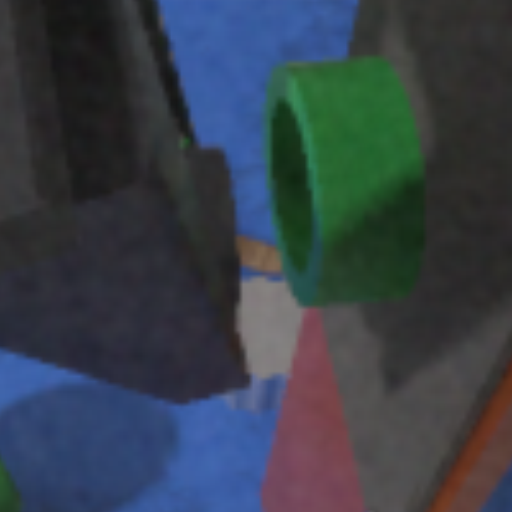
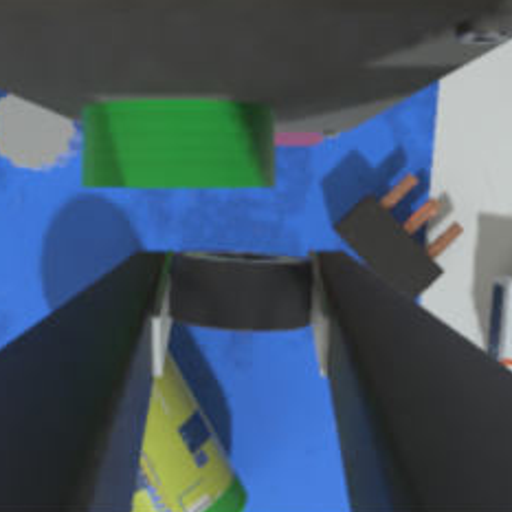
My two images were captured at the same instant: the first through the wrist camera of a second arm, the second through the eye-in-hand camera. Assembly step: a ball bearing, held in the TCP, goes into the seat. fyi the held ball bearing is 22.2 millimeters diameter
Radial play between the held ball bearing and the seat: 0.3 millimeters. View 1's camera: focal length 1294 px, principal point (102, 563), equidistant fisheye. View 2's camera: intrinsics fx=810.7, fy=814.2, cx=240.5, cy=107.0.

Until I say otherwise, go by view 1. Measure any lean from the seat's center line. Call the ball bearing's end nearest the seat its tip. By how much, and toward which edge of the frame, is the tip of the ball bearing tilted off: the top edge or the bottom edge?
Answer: 3° toward the bottom edge

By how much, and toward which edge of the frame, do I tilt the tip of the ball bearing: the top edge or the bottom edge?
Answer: 3° toward the top edge

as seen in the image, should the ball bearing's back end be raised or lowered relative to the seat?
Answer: it should be lowered.

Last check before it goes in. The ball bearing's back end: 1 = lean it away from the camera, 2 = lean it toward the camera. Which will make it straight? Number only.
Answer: 2

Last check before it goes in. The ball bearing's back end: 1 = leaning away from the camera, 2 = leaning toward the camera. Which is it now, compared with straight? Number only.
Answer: 1

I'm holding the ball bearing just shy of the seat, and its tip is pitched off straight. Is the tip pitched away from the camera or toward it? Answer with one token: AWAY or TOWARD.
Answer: TOWARD

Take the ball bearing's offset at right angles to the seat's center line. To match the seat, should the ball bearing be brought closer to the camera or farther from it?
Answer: Farther

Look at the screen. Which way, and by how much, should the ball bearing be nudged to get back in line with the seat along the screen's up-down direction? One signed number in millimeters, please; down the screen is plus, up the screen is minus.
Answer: -5.6 mm

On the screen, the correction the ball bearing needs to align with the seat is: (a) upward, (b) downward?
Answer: (a) upward

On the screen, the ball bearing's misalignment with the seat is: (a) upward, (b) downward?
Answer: (b) downward
